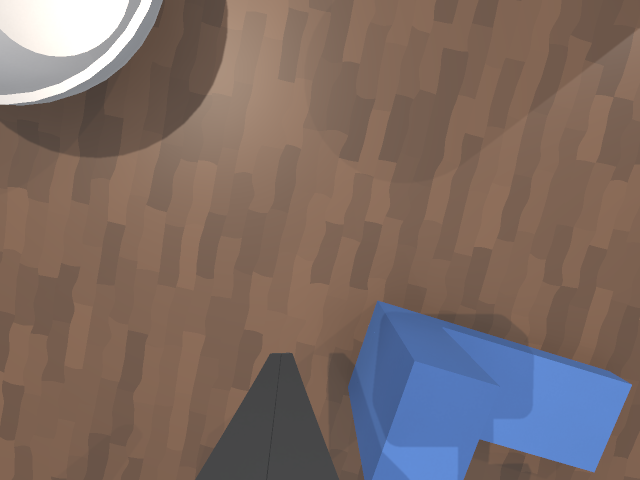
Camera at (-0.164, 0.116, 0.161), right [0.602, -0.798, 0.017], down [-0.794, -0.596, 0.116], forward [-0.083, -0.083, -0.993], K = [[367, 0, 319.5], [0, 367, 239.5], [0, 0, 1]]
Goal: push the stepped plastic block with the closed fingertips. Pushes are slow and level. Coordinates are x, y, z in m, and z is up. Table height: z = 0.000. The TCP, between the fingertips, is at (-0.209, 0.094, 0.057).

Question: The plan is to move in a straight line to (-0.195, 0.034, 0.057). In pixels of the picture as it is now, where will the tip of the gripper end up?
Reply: (465, 437)

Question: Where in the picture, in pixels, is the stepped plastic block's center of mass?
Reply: (453, 390)

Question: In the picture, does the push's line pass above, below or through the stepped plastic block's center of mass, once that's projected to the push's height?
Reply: Through it

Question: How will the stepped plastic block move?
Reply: It slides along with almost no turn.

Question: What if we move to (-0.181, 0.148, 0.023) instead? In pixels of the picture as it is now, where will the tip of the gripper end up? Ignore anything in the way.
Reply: (215, 180)

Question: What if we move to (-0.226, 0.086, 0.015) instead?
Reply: (282, 358)

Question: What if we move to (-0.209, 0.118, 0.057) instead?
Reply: (215, 316)
